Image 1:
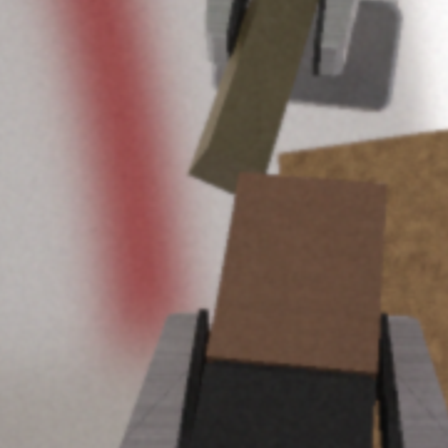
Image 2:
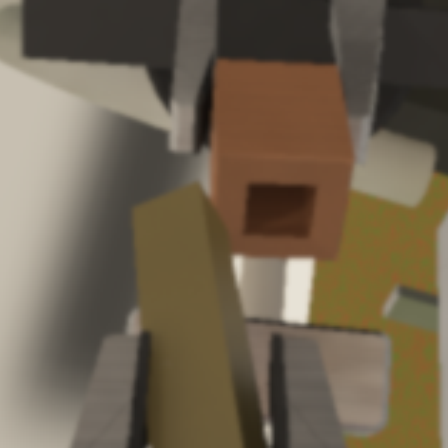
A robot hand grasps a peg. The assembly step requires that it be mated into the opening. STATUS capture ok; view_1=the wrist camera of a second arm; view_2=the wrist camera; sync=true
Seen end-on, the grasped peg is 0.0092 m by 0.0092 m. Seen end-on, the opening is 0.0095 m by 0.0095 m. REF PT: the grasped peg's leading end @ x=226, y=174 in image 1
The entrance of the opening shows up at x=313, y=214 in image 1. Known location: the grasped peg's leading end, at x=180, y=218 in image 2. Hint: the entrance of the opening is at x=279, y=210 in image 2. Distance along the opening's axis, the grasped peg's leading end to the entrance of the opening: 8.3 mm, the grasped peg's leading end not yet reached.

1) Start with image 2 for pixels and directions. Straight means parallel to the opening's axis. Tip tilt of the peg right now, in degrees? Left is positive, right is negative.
+7°
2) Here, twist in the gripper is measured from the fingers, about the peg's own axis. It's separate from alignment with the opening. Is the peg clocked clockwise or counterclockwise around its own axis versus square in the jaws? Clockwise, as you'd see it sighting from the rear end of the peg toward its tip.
Counterclockwise
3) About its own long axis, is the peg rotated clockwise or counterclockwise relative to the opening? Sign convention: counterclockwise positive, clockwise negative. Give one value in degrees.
27
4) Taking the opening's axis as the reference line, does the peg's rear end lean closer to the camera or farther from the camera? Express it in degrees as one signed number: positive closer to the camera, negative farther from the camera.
-1
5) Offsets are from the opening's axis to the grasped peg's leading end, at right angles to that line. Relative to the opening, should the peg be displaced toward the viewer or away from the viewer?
Away from the viewer
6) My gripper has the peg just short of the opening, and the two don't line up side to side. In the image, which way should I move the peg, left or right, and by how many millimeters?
Right, 13.1 mm
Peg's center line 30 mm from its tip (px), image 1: x=275, y=25
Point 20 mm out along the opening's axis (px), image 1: x=326, y=97
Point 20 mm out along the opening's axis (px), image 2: x=287, y=315
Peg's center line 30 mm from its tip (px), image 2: x=205, y=405
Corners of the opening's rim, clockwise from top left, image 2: x=247, y=182, x=317, y=185, x=309, y=238, x=242, y=235
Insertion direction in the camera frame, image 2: [0.00, -0.59, 0.81]
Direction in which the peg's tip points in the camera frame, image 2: [-0.12, -0.59, 0.80]
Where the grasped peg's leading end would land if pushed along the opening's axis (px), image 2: x=182, y=179
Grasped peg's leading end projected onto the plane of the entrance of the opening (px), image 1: x=216, y=223
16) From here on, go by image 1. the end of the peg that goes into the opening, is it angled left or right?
left
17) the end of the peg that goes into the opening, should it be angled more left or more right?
right
